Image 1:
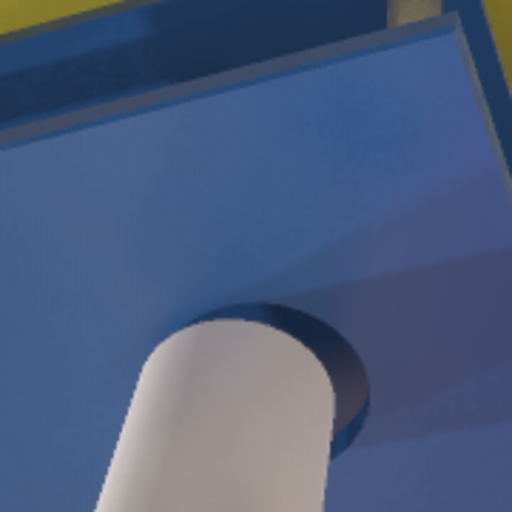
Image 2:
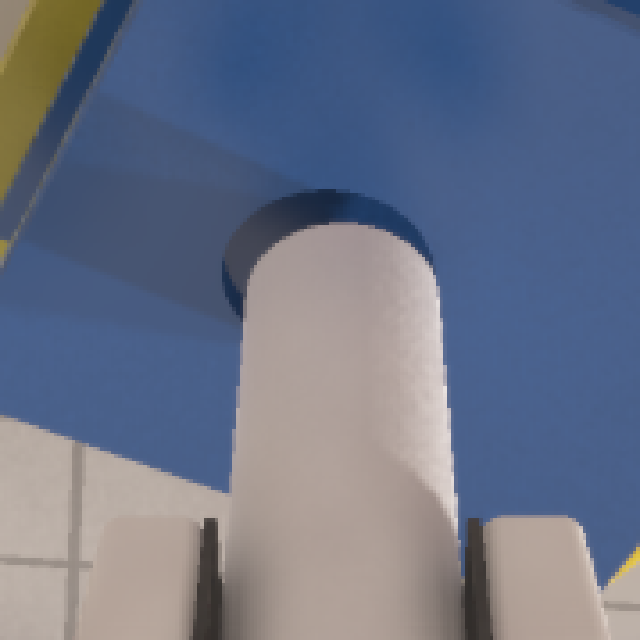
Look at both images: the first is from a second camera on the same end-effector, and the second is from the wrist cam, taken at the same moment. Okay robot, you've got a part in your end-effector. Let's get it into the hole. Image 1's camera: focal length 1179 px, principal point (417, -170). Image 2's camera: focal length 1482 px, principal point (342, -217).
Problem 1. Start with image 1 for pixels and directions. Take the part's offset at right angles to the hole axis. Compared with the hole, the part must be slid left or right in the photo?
Right
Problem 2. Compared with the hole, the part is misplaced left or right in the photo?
Left
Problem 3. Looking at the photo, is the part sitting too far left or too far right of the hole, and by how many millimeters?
Too far left, 2 mm
